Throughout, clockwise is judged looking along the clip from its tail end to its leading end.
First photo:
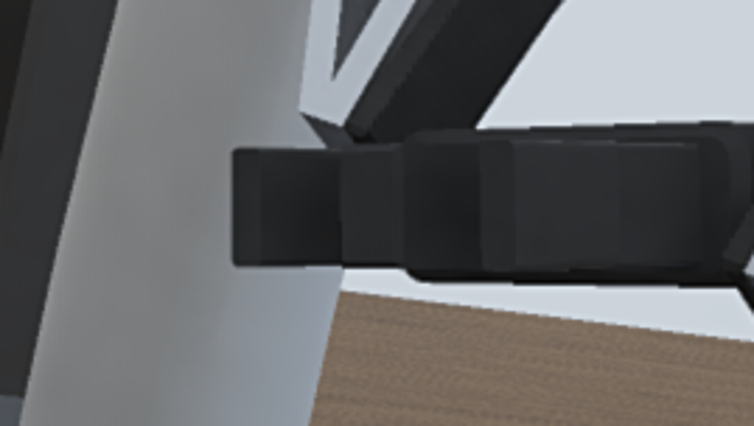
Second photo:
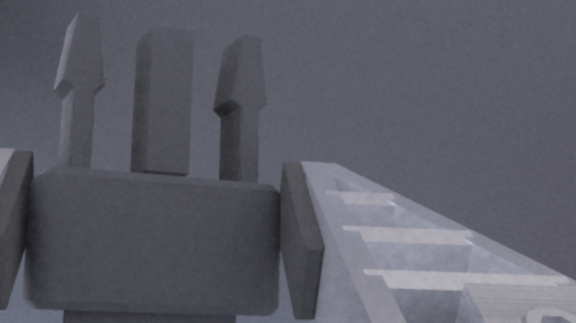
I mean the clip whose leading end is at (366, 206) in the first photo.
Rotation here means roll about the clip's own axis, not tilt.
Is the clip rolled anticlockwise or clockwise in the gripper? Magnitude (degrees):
Clockwise, 16°
